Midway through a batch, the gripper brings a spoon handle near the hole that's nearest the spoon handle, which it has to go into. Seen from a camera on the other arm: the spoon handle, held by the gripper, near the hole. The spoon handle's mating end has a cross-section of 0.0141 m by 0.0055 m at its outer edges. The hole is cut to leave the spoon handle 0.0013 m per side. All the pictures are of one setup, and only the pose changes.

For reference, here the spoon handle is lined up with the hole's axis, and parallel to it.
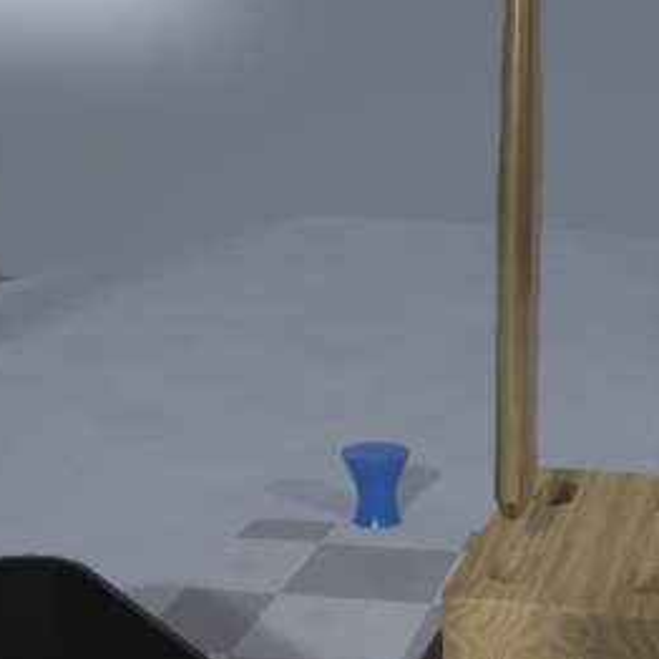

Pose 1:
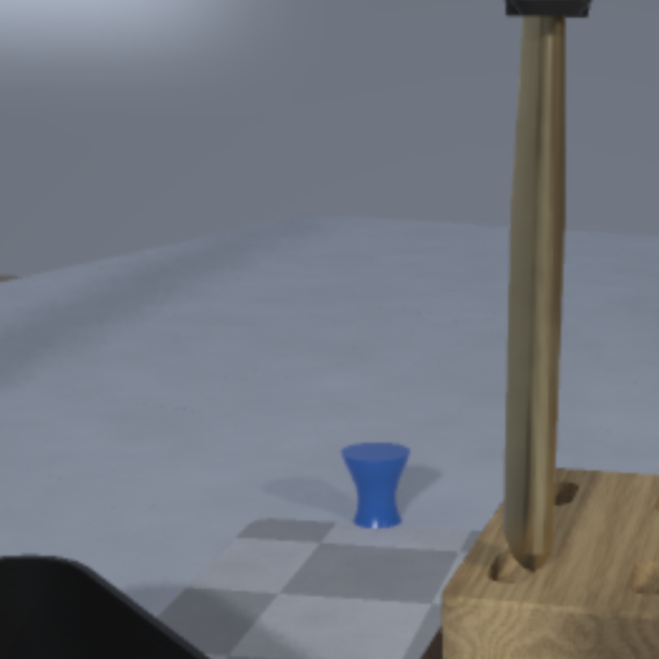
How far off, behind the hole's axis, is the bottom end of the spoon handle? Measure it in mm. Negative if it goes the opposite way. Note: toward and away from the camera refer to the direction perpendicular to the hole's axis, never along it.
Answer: 2
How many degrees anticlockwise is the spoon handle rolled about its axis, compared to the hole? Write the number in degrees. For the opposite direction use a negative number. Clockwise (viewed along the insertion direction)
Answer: 32
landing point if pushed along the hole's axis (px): [526, 563]
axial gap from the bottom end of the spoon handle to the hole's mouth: 0 mm
